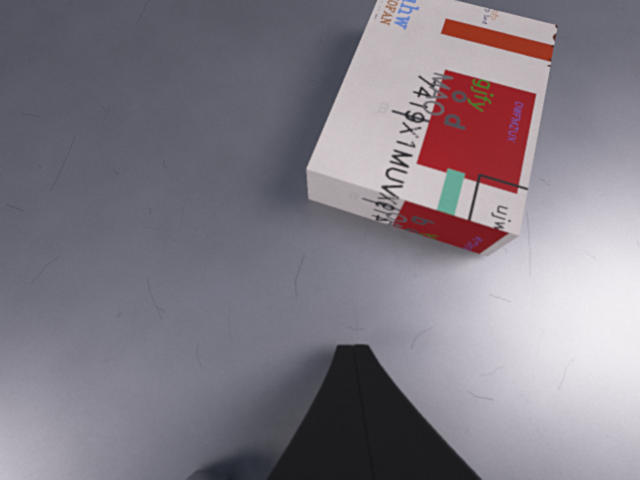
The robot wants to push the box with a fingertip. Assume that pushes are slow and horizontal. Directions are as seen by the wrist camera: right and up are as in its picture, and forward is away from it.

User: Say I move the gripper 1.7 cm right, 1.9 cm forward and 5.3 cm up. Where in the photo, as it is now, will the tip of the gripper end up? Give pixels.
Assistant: [394, 188]

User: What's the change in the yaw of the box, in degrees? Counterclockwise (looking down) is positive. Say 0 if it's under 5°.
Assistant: 0

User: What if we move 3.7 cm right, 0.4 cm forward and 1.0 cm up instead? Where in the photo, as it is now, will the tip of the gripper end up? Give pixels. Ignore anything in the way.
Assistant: [464, 314]

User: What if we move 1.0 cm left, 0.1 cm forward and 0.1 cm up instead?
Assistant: [321, 346]

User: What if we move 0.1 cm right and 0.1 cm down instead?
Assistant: [353, 351]
